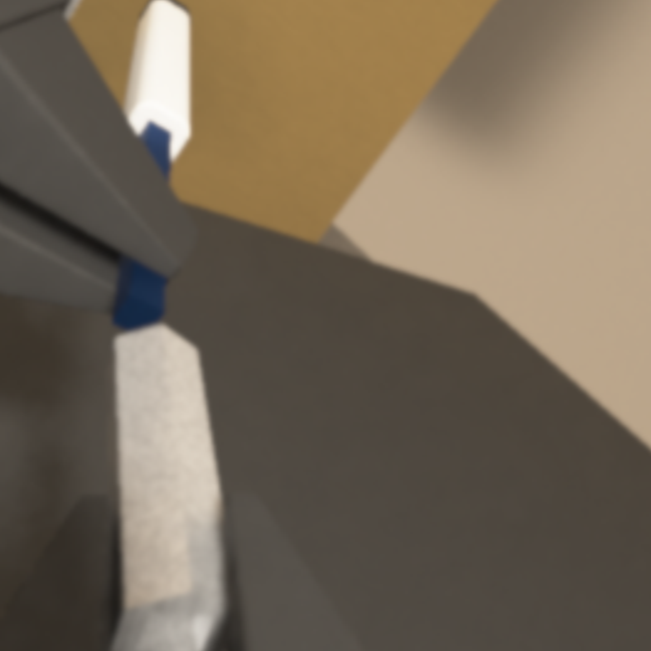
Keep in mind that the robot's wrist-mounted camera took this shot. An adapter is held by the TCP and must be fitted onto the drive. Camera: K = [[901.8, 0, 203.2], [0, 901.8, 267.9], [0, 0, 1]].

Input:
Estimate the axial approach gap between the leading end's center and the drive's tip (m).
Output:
0.0105 m
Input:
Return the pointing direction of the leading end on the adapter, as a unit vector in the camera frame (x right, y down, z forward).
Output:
[-0.10, -0.53, 0.84]
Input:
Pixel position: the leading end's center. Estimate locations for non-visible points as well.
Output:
(150, 361)
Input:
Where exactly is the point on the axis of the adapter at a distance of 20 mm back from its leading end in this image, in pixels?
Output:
(159, 457)
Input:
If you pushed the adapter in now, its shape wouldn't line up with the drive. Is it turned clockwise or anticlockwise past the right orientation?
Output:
It's turned anticlockwise past it.
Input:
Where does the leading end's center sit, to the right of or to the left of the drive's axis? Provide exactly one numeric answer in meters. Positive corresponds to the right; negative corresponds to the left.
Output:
0.0024
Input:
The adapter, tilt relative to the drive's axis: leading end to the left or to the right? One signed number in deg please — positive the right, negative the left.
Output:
-5
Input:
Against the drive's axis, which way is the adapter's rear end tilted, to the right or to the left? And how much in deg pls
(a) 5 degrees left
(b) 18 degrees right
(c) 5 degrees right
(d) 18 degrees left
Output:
c
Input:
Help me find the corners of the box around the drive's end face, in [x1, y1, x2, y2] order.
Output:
[110, 294, 165, 340]
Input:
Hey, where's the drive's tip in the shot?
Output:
(137, 318)
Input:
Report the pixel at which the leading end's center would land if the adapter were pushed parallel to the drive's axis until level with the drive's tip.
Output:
(153, 321)
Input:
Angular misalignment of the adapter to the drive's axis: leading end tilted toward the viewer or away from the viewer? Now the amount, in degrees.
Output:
Toward, 1 degree
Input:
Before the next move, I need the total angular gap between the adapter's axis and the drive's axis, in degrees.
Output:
5 degrees
